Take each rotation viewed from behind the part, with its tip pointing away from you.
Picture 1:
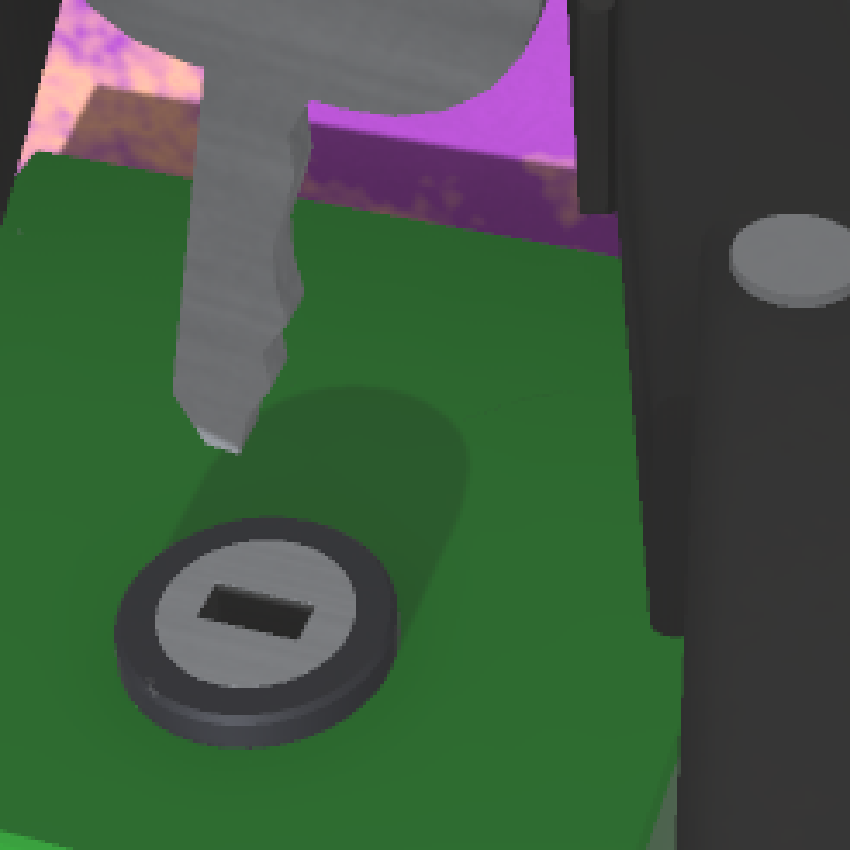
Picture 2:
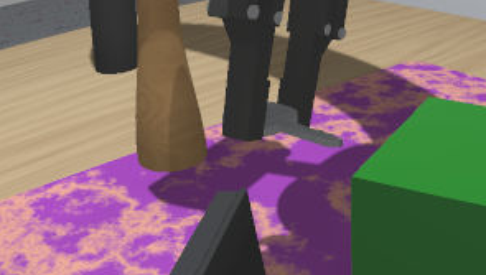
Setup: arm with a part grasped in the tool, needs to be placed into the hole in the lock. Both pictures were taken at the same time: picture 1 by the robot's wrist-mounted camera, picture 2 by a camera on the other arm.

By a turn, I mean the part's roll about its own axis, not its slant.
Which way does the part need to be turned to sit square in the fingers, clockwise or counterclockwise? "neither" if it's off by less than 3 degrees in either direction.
counterclockwise

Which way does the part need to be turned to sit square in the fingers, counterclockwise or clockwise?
counterclockwise
